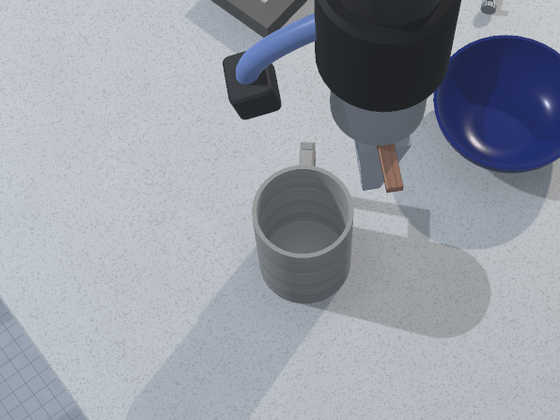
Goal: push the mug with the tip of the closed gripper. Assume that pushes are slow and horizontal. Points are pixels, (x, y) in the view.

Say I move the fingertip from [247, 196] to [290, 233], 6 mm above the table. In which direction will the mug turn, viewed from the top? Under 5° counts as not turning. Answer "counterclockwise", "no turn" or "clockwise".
no turn
